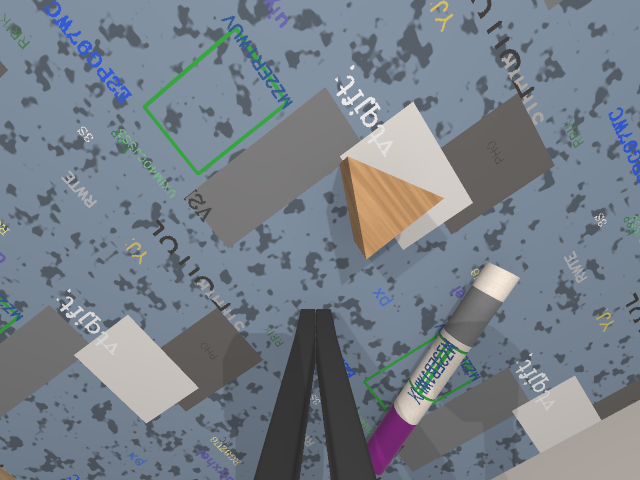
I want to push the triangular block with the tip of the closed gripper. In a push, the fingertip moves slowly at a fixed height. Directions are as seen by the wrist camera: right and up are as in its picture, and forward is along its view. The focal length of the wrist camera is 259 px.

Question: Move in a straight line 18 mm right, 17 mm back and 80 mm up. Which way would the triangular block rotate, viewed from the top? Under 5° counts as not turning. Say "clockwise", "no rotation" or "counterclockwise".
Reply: clockwise

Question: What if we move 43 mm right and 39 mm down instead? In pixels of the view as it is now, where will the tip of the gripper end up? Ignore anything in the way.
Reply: [394, 393]

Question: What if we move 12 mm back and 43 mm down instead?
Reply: [315, 414]
